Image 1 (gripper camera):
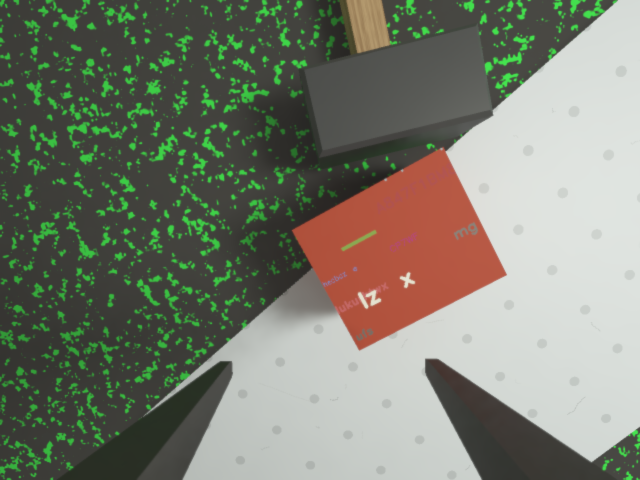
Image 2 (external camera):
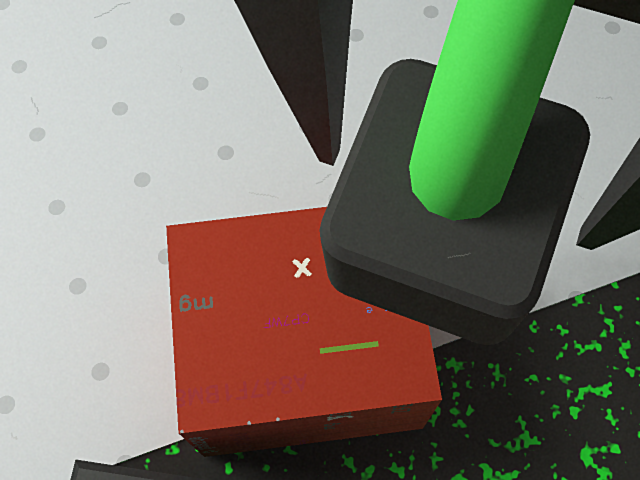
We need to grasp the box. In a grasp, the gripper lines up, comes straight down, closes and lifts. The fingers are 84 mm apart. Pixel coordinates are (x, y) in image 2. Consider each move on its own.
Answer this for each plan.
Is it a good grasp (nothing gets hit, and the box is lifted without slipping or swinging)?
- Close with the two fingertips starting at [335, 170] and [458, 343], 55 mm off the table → No.
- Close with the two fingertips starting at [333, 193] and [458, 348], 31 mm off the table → No.
